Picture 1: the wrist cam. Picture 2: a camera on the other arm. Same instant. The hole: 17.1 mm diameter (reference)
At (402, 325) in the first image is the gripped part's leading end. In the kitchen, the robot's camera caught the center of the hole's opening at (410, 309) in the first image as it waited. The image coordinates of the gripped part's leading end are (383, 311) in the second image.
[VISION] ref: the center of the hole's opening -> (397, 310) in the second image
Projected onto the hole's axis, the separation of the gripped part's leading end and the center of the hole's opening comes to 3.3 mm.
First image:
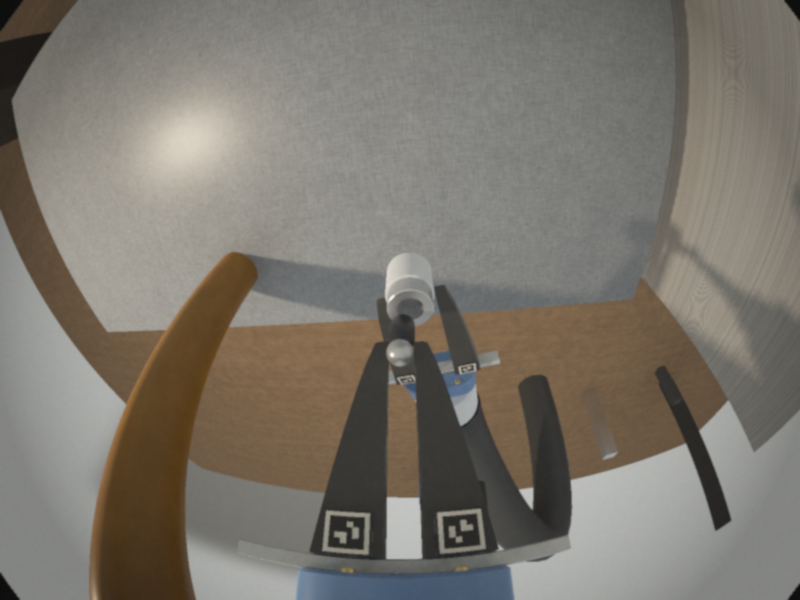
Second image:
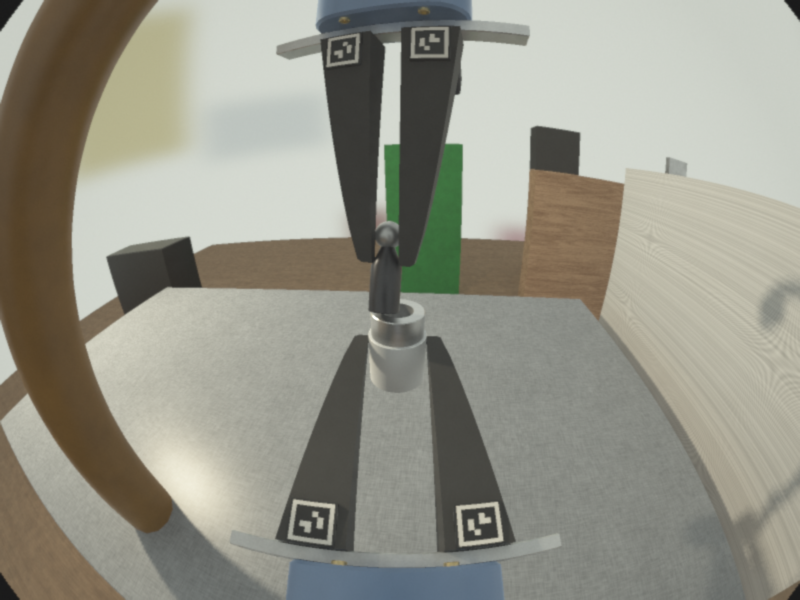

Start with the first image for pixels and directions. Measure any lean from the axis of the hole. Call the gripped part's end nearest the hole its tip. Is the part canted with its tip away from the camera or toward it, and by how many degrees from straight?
Tip away from the camera, 20°

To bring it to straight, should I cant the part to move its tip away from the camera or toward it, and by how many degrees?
Tip toward the camera, 20°
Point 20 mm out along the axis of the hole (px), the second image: (398, 274)

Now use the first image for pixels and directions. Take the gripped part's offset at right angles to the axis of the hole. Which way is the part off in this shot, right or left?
It's off to the left.

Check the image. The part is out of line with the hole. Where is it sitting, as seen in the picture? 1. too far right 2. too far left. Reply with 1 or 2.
2
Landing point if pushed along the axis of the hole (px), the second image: (383, 317)
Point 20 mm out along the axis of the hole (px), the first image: (411, 331)
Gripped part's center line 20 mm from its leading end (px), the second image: (386, 271)
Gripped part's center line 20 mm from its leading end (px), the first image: (401, 338)

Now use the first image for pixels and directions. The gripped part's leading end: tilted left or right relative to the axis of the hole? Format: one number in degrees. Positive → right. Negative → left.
2

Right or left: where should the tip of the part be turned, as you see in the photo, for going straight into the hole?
left

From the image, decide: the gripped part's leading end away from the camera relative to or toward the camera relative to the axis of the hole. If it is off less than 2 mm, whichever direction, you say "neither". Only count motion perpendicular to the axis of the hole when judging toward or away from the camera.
Away

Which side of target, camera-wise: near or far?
Far.
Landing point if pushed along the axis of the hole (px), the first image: (402, 321)

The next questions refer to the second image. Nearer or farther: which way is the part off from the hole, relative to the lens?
Nearer

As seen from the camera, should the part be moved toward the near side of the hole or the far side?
far
